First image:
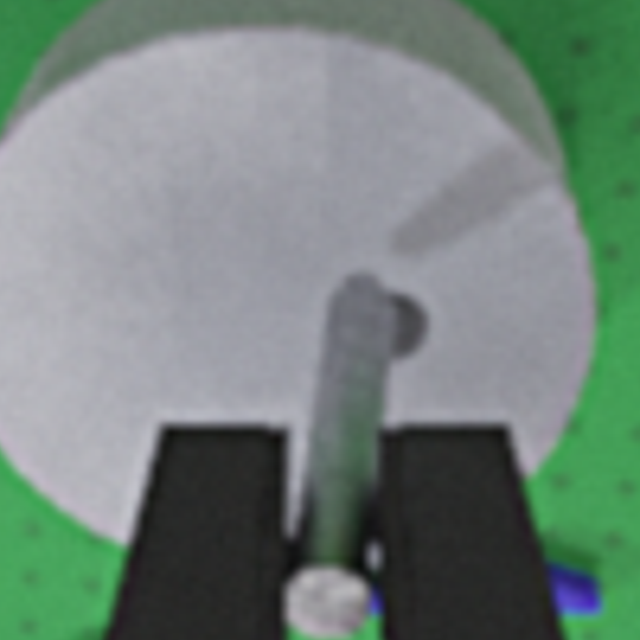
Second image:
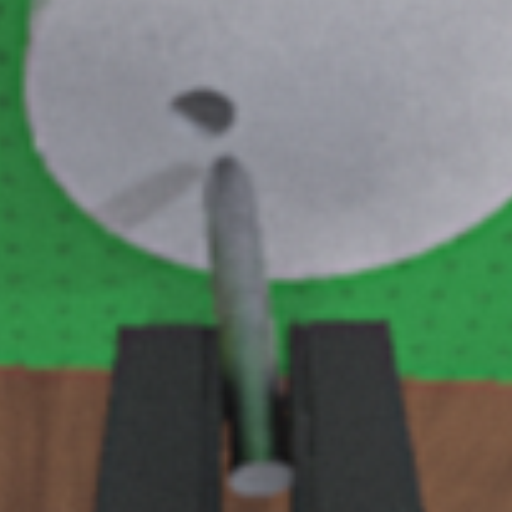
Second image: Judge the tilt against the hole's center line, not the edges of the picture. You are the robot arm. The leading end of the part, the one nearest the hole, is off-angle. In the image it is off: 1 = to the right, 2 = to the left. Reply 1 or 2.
2
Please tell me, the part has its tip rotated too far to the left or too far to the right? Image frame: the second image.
Too far to the left.
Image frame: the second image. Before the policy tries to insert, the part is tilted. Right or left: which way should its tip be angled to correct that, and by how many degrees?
Right, 3 degrees
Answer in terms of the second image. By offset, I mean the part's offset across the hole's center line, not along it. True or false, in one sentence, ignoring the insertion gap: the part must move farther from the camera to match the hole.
False, it must not move farther from the camera.
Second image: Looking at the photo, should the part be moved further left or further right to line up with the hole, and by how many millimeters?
Further left, 3 mm
